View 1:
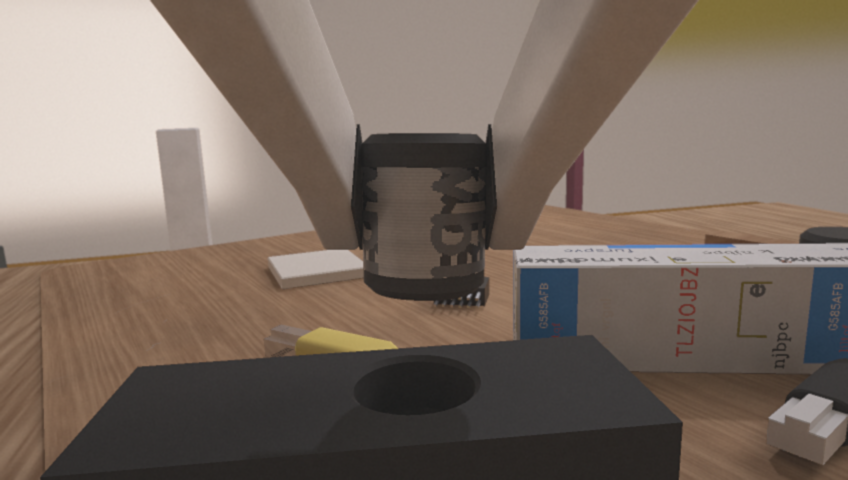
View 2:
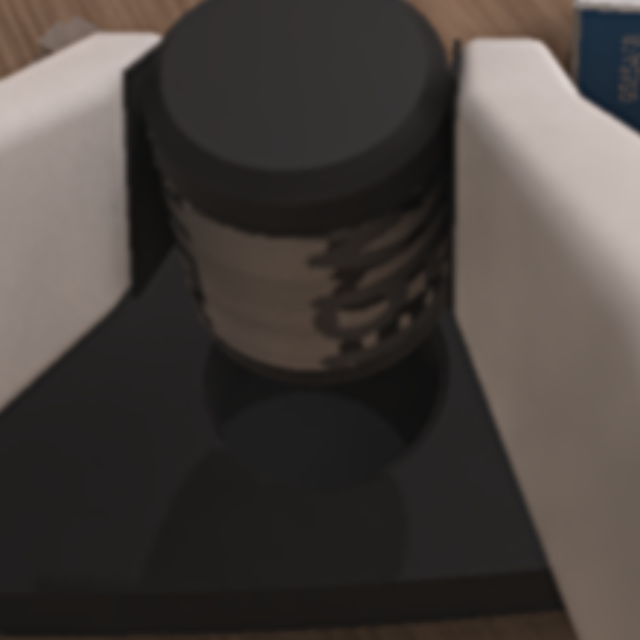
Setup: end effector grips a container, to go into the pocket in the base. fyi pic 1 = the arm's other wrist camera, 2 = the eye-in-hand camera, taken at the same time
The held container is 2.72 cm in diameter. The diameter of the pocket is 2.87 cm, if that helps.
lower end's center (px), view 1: [423, 288]
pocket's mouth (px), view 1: [414, 381]
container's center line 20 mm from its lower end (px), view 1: [423, 200]
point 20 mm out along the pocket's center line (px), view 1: [411, 300]
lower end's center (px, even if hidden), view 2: [322, 281]
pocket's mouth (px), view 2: [318, 371]
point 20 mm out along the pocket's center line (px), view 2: [297, 292]
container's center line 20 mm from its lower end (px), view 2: [306, 165]
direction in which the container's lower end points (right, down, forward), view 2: [0.02, 0.71, 0.70]
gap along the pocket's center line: 22.9 mm
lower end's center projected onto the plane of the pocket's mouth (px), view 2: [343, 374]
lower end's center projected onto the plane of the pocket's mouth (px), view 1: [427, 381]

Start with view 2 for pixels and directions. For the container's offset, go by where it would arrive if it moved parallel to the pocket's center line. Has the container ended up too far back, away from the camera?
No

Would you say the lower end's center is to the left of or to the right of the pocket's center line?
right

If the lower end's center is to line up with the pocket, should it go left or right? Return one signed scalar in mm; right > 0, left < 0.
-2.8

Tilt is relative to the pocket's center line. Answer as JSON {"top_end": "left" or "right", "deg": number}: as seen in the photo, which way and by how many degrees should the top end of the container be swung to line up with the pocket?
{"top_end": "left", "deg": 3}

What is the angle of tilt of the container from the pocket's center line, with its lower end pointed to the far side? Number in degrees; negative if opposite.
-3

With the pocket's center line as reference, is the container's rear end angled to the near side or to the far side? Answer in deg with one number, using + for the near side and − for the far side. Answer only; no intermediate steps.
-3

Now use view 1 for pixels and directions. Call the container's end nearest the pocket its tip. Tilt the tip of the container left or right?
Right
